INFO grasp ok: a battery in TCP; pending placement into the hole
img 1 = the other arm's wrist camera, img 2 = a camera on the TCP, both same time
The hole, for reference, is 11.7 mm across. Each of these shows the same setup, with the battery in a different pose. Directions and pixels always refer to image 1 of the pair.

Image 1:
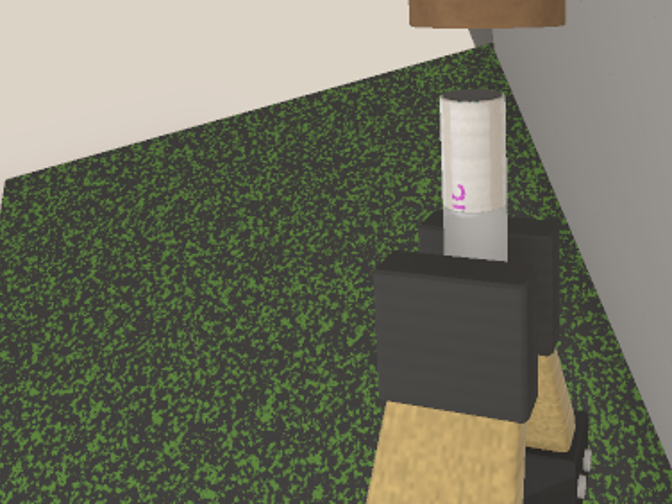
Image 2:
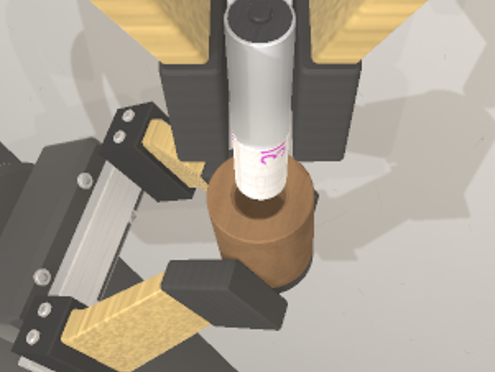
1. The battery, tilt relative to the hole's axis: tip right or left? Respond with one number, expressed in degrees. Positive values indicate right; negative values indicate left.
-1
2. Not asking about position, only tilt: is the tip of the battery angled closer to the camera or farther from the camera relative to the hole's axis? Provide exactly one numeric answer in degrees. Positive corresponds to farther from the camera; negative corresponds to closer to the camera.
-3

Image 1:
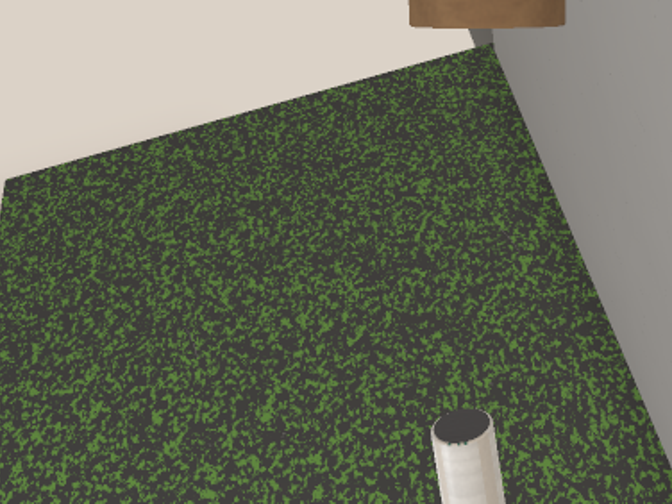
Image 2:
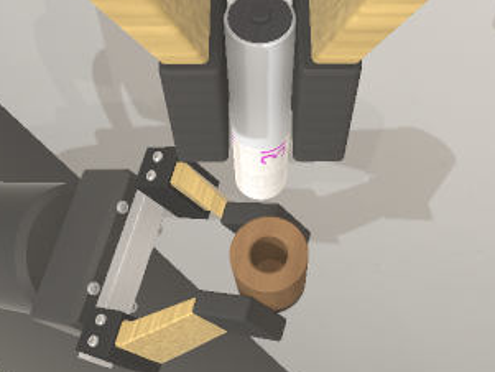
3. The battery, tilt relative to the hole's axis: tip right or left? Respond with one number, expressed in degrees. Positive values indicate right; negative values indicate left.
-8
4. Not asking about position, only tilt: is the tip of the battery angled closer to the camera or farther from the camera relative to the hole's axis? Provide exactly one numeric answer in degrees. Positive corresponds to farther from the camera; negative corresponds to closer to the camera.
0

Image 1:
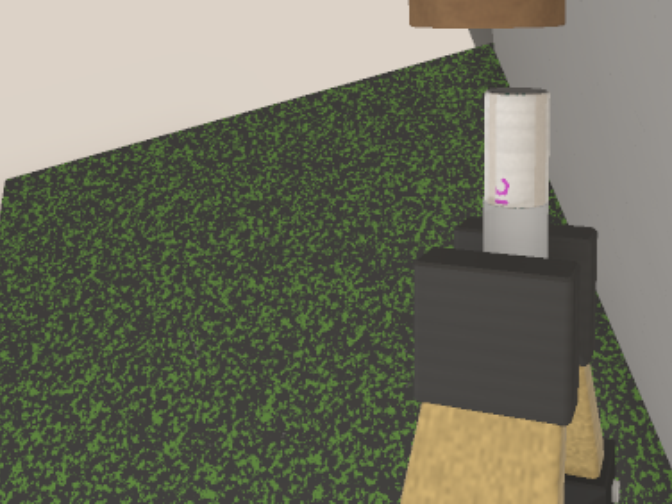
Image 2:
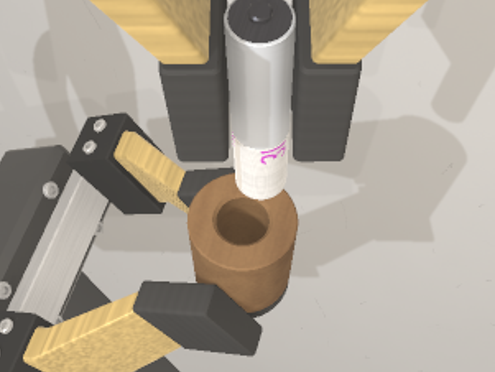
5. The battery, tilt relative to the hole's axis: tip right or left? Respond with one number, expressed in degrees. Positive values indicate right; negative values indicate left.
1
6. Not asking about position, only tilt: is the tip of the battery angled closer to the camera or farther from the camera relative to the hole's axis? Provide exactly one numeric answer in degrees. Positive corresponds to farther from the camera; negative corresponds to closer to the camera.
2

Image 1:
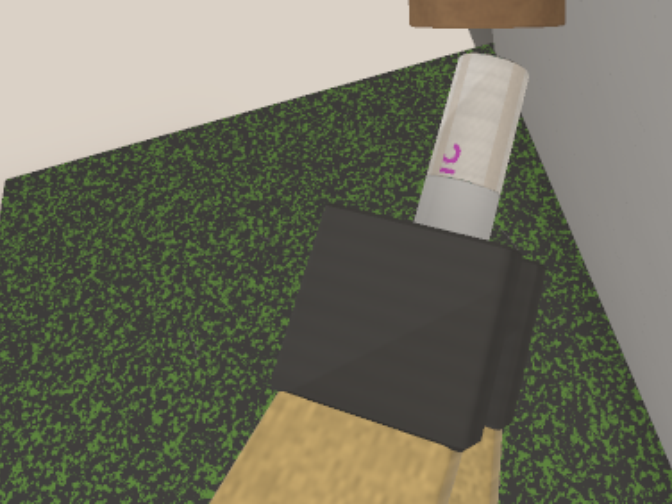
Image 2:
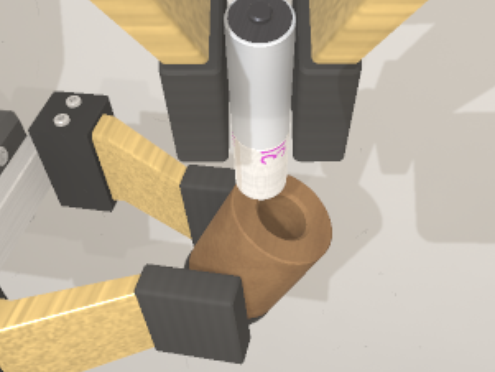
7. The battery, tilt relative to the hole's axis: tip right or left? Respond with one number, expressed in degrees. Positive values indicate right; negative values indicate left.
14
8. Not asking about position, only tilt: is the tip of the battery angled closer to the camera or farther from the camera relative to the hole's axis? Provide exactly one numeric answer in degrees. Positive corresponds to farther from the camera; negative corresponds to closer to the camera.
23

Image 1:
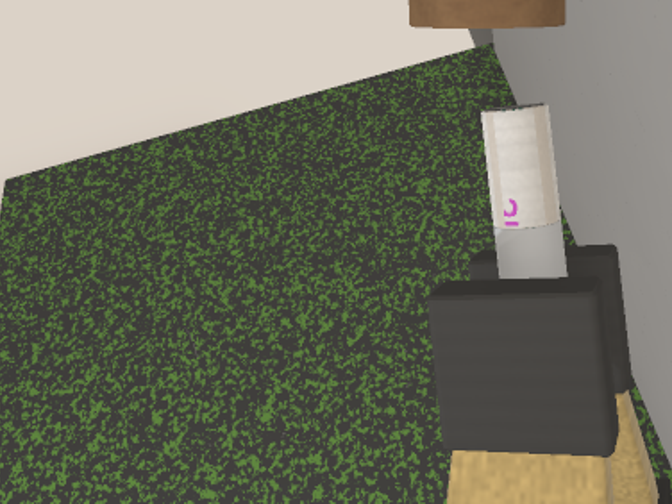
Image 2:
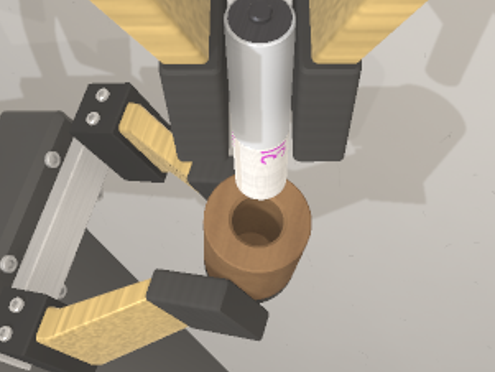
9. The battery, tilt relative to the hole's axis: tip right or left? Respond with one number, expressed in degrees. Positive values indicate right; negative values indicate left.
-6
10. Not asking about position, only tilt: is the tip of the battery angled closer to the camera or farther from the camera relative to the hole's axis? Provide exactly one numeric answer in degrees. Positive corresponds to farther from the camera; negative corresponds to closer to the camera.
7
